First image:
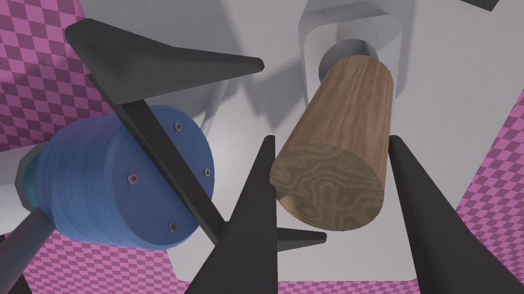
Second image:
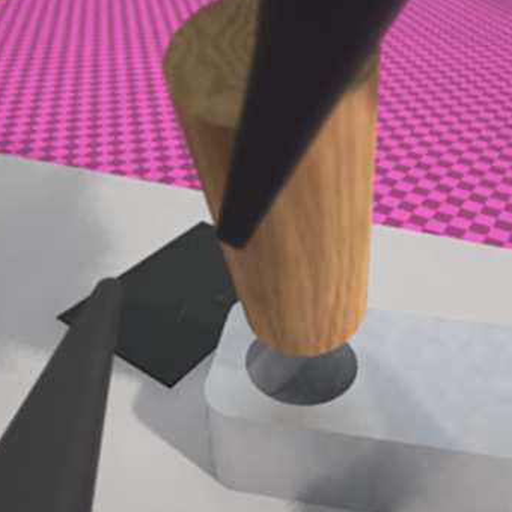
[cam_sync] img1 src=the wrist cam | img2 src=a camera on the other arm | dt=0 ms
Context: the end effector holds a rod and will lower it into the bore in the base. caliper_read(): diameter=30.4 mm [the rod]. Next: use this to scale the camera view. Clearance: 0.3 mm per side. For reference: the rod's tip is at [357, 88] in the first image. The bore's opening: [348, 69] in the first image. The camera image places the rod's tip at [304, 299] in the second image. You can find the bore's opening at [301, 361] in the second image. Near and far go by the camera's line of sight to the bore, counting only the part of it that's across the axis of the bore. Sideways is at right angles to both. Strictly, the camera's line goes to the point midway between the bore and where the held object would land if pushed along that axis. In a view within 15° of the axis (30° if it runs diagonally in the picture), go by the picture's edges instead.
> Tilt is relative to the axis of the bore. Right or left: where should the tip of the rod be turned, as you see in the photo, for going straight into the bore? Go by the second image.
left
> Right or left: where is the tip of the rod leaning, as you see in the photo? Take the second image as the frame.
right
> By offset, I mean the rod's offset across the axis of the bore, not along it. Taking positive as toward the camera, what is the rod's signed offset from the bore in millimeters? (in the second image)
+1.3 mm
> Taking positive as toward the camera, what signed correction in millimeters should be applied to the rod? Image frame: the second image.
-1.3 mm
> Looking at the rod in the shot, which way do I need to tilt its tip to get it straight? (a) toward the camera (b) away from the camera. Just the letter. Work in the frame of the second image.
a
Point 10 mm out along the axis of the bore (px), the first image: [352, 76]
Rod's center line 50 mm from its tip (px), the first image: [337, 147]
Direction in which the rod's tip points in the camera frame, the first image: [0.37, -0.54, 0.76]
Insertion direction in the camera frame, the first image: [0.00, -0.59, 0.81]
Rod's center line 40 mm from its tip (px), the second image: [290, 195]
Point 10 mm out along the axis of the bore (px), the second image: [303, 335]
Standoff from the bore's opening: 23.3 mm
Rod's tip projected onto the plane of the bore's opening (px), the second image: [300, 364]
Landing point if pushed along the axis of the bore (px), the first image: [345, 69]
